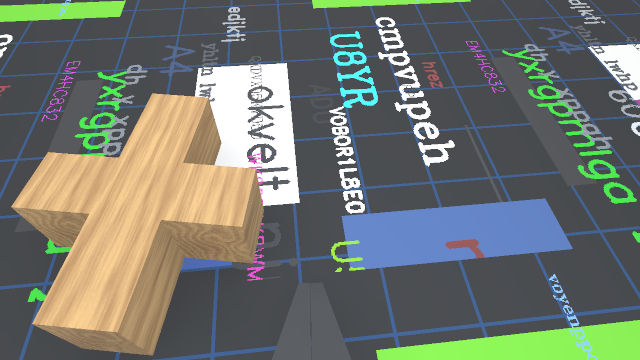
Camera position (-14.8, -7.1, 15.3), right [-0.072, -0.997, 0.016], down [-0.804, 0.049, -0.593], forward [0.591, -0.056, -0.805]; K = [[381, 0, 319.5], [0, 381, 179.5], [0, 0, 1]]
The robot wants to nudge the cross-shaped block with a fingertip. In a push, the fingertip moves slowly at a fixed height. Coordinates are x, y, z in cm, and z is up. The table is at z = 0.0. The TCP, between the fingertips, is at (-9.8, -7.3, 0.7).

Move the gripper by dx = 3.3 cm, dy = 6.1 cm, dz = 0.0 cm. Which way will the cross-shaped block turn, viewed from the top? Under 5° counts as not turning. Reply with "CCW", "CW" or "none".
none
